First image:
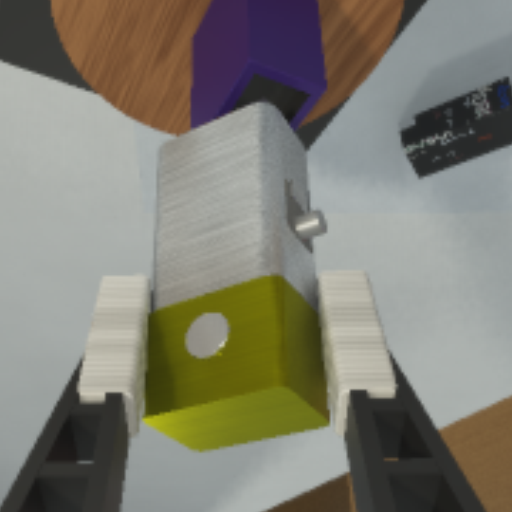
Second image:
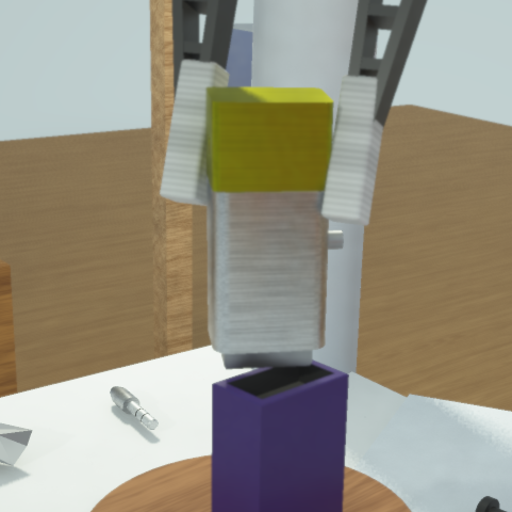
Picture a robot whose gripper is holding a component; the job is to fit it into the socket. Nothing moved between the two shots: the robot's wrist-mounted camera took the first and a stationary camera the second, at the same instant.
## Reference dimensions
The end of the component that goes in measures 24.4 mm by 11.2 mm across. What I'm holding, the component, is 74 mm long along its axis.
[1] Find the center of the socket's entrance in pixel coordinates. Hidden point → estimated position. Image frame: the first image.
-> (254, 125)

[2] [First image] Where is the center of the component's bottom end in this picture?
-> (231, 131)

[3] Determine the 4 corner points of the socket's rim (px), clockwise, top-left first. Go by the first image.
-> (254, 73), (310, 94), (254, 171), (203, 154)

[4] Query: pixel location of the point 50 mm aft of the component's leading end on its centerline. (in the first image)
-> (234, 312)

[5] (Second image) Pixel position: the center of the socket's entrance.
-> (281, 378)

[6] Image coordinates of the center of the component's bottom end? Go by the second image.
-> (265, 359)

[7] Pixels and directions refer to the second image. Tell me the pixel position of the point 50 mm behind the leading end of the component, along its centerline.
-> (267, 186)

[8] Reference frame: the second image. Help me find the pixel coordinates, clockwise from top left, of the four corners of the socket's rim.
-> (226, 383), (299, 358), (335, 373), (262, 399)

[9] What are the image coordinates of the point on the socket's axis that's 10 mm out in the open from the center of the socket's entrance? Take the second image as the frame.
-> (282, 344)

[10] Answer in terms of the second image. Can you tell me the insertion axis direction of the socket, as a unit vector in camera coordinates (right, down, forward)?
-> [-0.06, 0.95, 0.32]

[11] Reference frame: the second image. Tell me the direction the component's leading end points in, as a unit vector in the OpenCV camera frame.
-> [-0.05, 0.94, 0.35]

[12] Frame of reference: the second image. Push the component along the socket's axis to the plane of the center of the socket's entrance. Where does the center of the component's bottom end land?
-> (265, 372)

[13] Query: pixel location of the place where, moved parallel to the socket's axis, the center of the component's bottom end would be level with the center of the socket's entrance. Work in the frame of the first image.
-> (231, 119)

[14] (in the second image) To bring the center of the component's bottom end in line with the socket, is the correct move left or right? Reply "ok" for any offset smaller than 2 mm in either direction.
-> right

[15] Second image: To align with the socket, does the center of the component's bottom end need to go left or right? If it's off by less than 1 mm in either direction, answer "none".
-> right

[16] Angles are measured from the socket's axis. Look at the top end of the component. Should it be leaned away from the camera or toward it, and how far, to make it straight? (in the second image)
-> Away from the camera, 2 degrees

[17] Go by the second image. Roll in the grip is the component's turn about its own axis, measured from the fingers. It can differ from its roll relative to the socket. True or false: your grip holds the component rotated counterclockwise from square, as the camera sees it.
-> True

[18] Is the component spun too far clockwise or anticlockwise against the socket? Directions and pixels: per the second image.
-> clockwise

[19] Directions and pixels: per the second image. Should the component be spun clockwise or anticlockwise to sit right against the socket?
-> anticlockwise

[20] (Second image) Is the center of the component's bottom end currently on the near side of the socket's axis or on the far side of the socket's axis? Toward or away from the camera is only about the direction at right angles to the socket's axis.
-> far side

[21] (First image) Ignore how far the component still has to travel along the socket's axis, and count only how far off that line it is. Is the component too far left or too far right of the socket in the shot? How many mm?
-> Left, 5.6 mm

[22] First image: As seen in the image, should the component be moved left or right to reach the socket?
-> Right
